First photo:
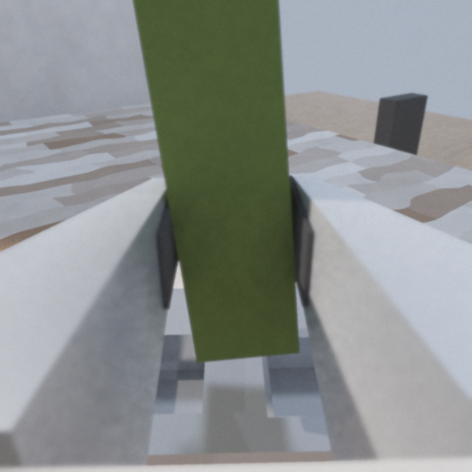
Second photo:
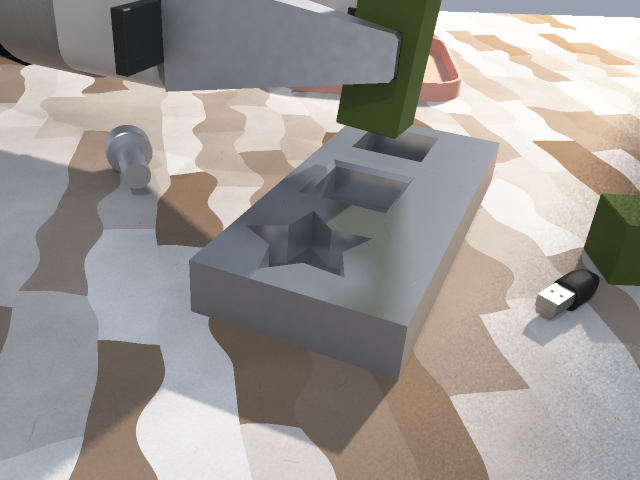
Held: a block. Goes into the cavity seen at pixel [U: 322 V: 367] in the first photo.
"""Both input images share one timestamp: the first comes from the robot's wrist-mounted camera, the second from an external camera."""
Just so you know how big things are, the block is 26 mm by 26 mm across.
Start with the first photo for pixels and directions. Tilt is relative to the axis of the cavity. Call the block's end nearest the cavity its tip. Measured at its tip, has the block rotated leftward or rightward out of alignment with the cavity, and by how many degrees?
Rightward, 6°
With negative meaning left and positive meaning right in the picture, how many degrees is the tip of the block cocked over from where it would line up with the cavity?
6°
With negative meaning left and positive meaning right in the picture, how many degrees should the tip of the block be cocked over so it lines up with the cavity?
-6°
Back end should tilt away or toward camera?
toward
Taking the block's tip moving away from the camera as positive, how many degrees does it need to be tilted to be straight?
2°
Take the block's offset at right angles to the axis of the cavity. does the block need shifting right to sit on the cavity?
yes
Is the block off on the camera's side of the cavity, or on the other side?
the camera's side
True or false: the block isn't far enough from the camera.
True
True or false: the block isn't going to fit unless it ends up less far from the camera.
False
